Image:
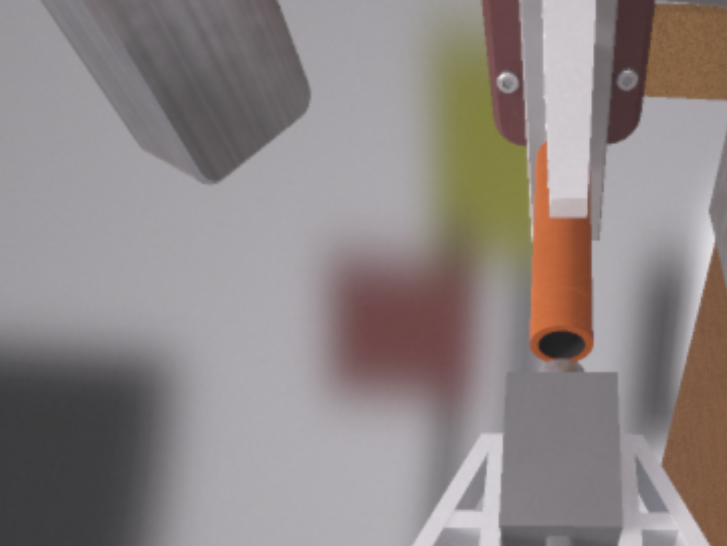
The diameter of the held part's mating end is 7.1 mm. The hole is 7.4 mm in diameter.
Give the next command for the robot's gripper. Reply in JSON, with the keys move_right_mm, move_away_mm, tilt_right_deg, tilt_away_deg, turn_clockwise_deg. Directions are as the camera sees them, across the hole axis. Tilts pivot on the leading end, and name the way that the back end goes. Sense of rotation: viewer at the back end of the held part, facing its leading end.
{"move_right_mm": -0.1, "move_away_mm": 0.0, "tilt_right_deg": 0, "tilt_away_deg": 0, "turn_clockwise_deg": 0}
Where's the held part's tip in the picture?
(561, 371)
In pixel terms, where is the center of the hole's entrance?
(561, 345)
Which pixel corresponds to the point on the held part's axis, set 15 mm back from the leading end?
(561, 460)
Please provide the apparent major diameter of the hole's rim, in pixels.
47
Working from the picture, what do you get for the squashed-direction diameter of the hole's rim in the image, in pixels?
29
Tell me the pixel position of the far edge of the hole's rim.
(561, 359)
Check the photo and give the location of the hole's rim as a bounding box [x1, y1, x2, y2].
[537, 330, 585, 359]
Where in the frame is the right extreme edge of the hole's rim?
(585, 345)
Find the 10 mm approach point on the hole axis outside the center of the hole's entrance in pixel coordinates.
(561, 400)
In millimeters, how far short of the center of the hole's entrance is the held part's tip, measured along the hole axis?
4.9 mm
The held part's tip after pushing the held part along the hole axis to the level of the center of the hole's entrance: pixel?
(562, 345)
